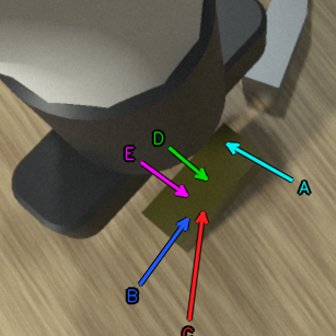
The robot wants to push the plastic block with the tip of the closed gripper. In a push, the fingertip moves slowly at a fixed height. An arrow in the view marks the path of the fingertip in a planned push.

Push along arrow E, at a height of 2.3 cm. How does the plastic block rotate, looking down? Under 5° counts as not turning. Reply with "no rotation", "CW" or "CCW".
CCW
